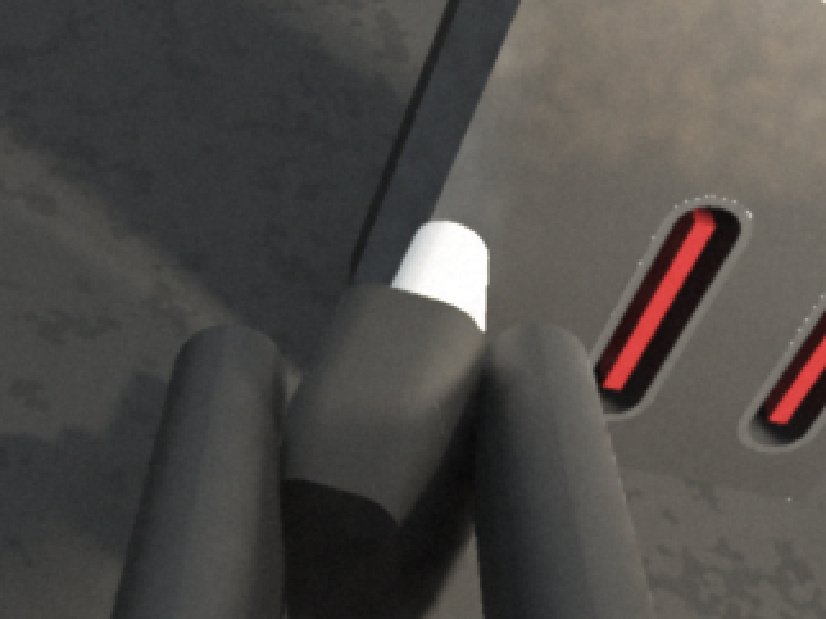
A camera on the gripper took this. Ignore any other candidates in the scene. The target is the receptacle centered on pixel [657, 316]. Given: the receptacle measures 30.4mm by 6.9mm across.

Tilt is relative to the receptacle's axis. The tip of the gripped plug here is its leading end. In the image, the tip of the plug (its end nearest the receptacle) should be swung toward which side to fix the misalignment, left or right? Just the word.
left

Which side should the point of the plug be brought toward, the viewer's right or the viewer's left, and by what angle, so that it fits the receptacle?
The viewer's left, 20°

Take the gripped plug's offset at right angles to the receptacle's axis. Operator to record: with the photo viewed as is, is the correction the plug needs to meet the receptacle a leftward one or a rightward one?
Rightward

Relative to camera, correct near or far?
Far

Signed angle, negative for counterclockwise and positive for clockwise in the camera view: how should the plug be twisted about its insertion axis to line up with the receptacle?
16°

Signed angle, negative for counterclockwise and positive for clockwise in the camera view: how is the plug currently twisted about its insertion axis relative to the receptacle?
-16°
